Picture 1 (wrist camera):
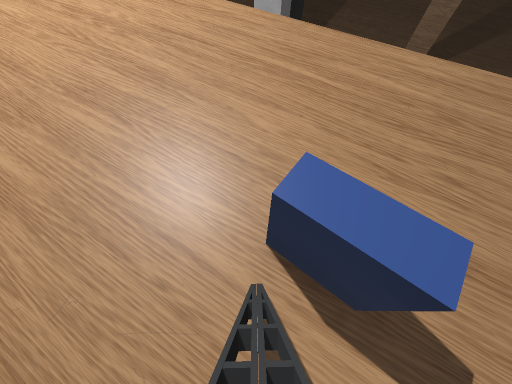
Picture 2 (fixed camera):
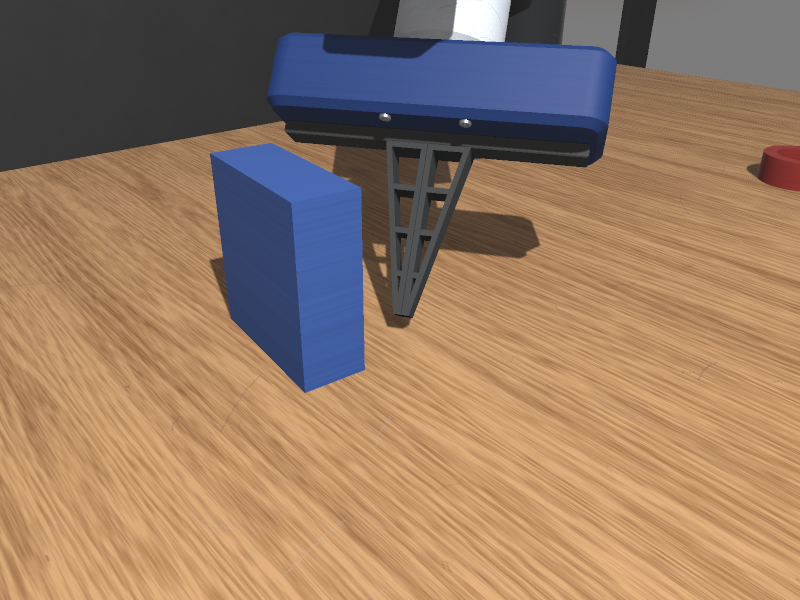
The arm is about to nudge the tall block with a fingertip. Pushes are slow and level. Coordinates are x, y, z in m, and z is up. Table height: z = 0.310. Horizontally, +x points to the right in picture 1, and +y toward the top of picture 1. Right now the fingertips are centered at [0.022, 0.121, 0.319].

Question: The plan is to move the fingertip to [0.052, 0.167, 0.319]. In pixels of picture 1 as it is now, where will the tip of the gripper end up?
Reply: [298, 218]

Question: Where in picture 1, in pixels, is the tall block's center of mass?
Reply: [334, 243]

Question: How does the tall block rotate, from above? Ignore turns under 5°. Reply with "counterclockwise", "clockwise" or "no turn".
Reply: clockwise

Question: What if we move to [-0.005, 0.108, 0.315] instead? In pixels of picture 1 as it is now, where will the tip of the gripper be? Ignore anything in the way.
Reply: [211, 315]

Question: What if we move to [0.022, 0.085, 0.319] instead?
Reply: [256, 364]

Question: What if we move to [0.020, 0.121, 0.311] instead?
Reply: [254, 291]

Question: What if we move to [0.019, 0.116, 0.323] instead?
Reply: [251, 299]

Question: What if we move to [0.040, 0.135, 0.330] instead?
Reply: [287, 263]
